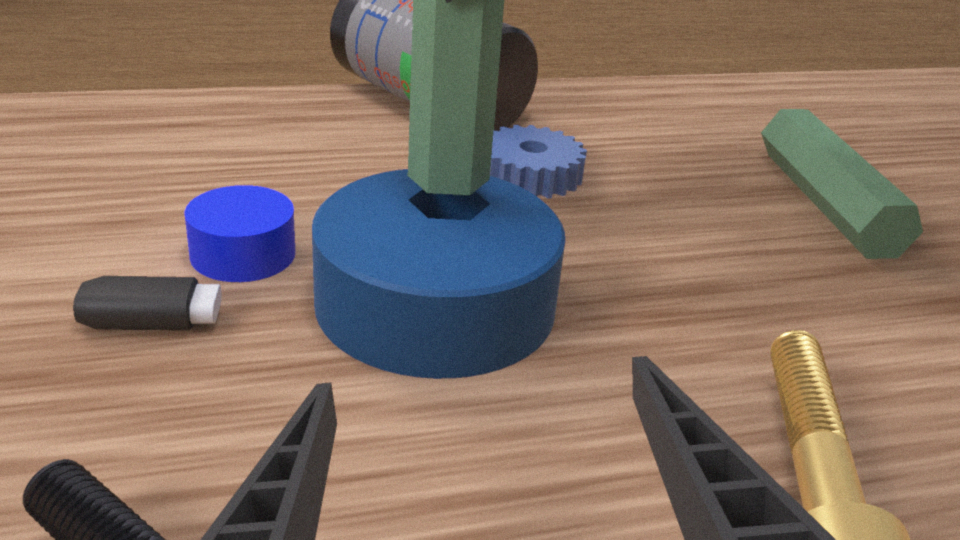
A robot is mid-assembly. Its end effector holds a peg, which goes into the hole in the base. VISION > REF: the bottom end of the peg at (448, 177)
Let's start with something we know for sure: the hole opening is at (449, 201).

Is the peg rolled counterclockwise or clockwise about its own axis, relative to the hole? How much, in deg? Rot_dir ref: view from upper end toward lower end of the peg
0°

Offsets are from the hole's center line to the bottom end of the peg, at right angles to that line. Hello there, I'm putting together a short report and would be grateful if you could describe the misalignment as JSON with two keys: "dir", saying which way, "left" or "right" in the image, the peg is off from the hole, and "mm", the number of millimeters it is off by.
{"dir": "left", "mm": 0.7}

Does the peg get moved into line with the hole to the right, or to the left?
right

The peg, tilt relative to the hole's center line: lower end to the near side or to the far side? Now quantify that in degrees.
Near side, 1°

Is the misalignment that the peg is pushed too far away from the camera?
Yes

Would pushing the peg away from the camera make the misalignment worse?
Yes
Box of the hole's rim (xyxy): [410, 184, 488, 220]
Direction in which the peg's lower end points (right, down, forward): [-0.08, 0.85, 0.52]
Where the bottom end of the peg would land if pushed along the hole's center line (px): (447, 196)
